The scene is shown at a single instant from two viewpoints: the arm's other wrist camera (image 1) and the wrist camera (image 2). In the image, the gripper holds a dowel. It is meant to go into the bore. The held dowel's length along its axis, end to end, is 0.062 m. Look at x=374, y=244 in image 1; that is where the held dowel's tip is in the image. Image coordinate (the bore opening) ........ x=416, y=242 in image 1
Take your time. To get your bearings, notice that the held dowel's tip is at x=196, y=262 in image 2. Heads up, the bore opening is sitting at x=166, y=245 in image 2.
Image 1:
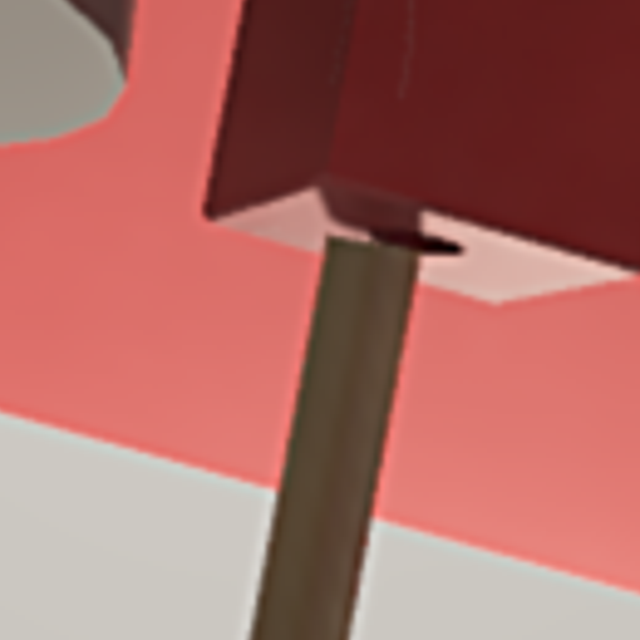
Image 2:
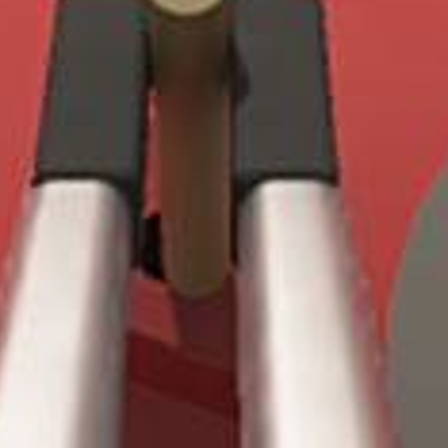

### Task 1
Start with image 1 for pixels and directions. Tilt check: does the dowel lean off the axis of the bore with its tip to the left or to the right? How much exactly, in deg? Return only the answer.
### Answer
Right, 1°
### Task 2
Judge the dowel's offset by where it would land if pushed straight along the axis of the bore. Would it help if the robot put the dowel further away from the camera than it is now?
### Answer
Yes
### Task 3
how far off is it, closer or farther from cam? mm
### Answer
closer, 2.4 mm
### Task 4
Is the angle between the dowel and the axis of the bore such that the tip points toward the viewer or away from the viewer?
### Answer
Toward
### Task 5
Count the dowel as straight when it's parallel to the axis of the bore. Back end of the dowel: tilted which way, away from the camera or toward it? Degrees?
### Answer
Away from the camera, 11°
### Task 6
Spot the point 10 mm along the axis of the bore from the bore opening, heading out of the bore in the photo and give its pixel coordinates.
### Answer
x=395, y=371
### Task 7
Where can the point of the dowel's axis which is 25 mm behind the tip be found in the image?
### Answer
x=311, y=576
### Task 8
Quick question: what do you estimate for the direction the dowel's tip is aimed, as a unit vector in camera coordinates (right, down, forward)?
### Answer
[0.19, -0.98, 0.11]
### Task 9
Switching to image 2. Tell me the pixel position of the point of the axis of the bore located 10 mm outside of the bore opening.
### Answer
x=164, y=225
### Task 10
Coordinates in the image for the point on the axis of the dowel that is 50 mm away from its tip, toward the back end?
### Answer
x=189, y=42
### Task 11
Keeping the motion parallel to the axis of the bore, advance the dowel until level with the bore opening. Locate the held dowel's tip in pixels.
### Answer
x=196, y=264
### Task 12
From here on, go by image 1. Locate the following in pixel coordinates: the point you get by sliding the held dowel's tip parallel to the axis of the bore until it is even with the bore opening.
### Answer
x=376, y=228
